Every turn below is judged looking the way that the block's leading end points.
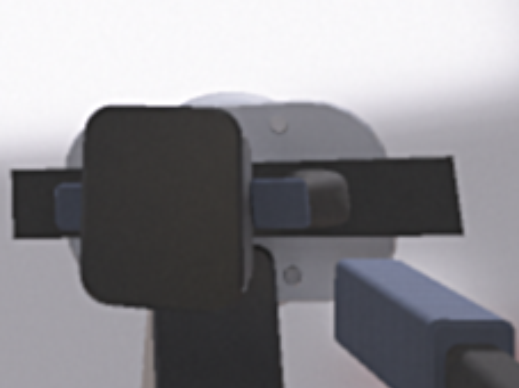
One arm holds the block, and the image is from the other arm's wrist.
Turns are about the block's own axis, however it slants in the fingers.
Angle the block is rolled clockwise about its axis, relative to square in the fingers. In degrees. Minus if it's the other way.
-4

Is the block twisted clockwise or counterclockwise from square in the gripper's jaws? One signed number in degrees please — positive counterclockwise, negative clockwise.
4
